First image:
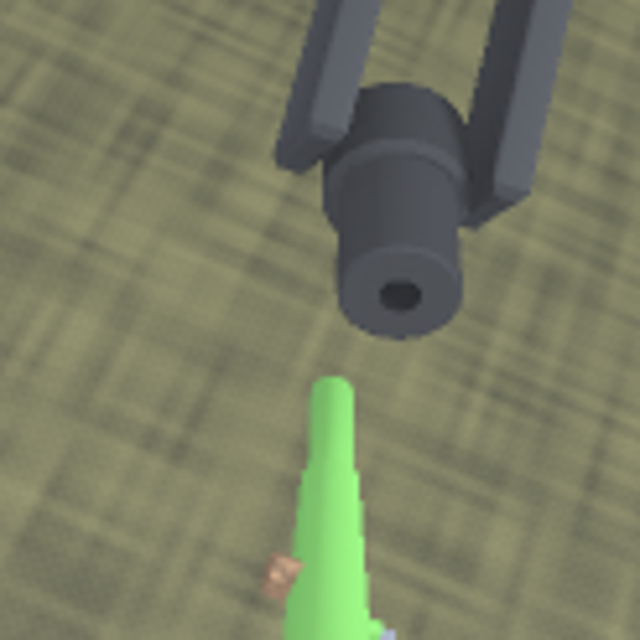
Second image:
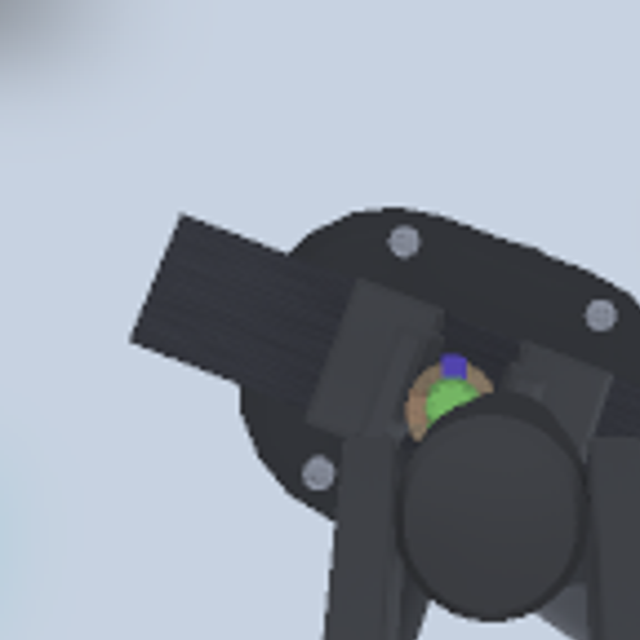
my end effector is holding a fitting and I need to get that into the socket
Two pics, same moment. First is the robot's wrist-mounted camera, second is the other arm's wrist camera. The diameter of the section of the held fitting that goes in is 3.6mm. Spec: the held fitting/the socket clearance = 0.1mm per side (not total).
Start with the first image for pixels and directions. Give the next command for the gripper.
Swing the fitting's tail end 10° away from the viewer, pivoting on its leading end. Move the fitting 6.1 mm to the right. Then slide it straight in.
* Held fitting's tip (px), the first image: [332, 393]
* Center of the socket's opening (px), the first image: [400, 296]
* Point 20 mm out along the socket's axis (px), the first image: [405, 462]
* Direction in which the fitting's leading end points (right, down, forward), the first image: [0.01, -0.37, 0.93]
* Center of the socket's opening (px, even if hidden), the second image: [504, 458]
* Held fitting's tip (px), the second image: [451, 404]
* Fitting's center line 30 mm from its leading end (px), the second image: [451, 408]
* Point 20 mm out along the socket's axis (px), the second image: [512, 420]
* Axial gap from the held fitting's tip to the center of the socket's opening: 11.6 mm
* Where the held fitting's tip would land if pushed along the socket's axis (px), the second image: [441, 425]
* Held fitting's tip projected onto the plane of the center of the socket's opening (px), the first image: [332, 300]
